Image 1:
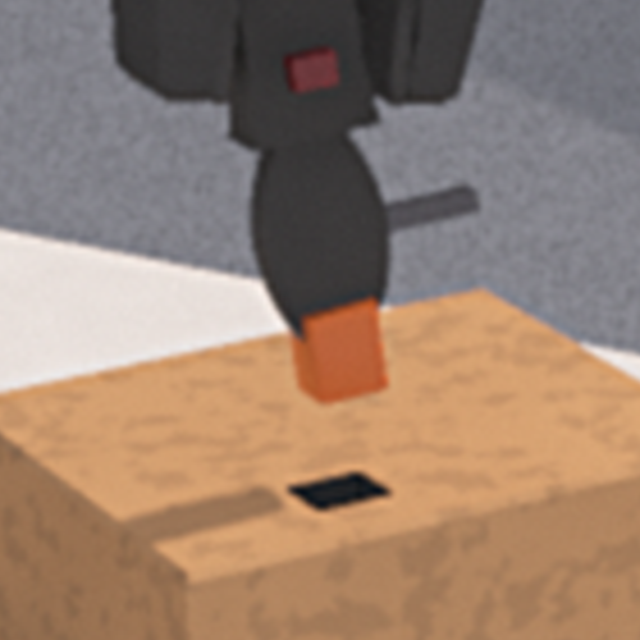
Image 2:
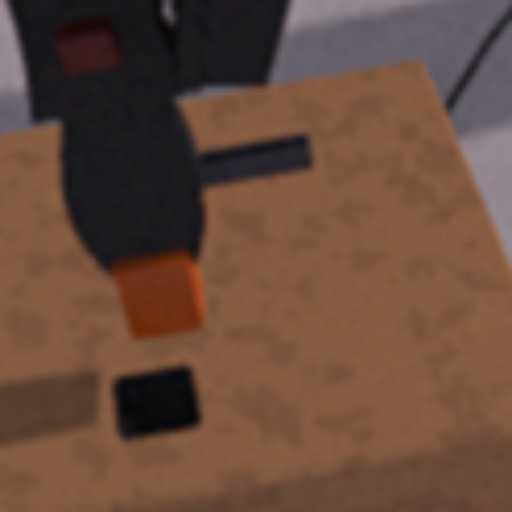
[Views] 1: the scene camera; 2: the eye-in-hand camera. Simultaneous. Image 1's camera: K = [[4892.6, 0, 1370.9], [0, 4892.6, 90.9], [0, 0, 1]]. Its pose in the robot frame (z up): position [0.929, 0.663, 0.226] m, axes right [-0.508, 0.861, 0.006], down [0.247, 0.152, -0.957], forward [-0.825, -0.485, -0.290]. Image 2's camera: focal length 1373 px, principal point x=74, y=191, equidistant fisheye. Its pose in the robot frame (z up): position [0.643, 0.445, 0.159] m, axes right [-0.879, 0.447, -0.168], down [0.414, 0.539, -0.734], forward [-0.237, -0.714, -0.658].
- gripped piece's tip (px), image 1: x=343, y=389
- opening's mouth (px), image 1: x=339, y=491
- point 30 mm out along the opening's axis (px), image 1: x=320, y=181
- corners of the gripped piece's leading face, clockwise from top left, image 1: x=295, y=389, x=364, y=371, x=391, y=389, x=321, y=407
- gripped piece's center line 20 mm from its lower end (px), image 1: x=312, y=183
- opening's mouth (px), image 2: x=156, y=402
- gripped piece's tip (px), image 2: x=167, y=310
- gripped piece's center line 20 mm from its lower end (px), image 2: x=120, y=135
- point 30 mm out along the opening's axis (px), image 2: x=107, y=159
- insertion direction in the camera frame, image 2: [0.17, 0.73, 0.66]
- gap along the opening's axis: 8 mm
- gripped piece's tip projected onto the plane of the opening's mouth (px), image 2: x=178, y=370
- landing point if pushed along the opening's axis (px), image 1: x=348, y=474
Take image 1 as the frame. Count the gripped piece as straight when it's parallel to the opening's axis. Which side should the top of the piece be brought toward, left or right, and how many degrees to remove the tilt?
Right, 5°
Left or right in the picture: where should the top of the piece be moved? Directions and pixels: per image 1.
Right
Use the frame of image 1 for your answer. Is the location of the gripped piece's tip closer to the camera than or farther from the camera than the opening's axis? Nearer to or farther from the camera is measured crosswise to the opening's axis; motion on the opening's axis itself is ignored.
farther
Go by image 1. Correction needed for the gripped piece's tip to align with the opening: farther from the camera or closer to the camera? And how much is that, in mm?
4 mm closer
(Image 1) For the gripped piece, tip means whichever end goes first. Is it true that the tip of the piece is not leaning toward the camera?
No
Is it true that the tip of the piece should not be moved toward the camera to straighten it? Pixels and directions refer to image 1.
Yes
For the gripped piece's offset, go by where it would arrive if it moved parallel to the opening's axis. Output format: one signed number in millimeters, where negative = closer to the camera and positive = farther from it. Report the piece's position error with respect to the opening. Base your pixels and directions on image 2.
3
